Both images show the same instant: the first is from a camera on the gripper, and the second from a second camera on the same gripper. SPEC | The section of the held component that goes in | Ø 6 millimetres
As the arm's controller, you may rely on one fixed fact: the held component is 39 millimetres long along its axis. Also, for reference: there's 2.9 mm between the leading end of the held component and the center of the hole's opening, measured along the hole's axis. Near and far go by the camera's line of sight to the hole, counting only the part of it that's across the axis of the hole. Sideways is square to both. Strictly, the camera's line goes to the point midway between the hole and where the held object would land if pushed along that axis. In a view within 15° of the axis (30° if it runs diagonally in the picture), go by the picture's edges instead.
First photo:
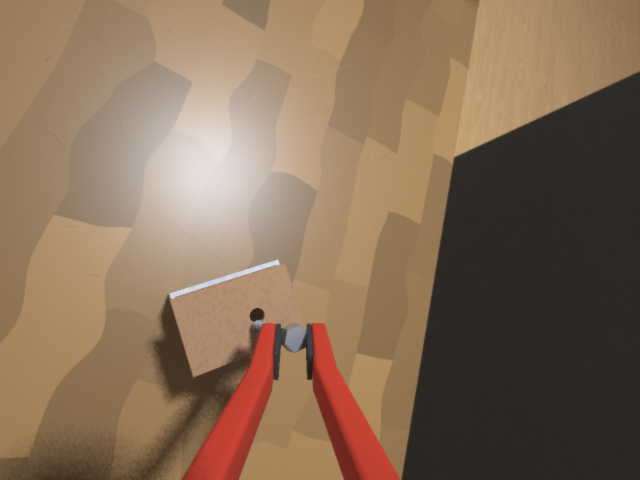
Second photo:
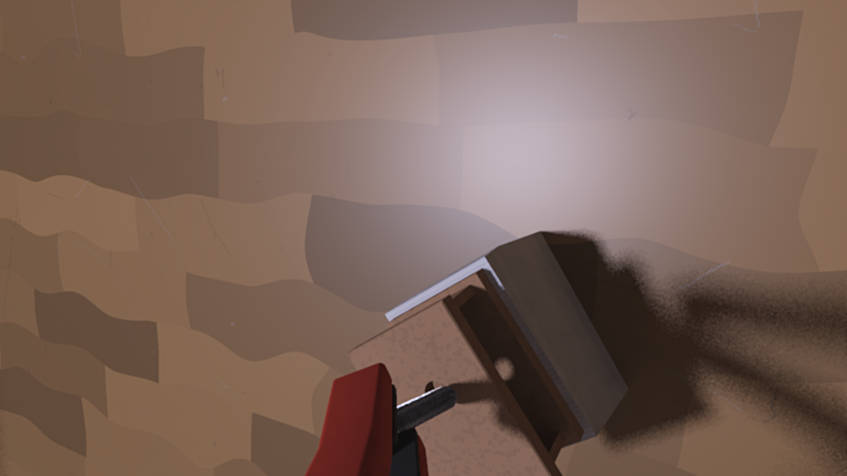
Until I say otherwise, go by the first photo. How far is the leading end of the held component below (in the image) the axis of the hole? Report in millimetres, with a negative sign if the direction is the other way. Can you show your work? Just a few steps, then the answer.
Tip at (258, 326), hole at (257, 315)
Gap along the axis ≈ 2.9 mm
Pushed straight in, it lands at (257, 325)
Its miss has a component of 9.8 px toward the bottom of the picture
Scale that way ≈ 2.13 px/mm
Offset = 9.8 / 2.13 = 4.6 mm
Answer: 4.6
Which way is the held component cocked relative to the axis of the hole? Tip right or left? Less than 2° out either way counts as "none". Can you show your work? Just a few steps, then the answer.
Tip at (258, 326)
30 mm back along its center line: (287, 335)
If it were straight, that would be at (268, 336)
The difference has a component of 19.0 px right
At about 2.53 px/mm, that's 19.0 / 2.53 = 7.5 mm
Its tail end leans asin(7.5 / 30) = 14° that way, so its tip points left
Answer: Left
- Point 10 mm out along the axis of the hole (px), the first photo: (260, 317)
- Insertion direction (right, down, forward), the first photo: [-0.30, 0.11, 0.95]
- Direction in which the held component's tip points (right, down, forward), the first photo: [-0.53, 0.10, 0.84]
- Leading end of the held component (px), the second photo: (447, 396)
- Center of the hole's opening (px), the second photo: (437, 393)
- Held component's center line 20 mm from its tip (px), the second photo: (406, 416)
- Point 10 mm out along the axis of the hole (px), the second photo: (420, 412)
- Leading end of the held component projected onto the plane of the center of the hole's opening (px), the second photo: (452, 391)
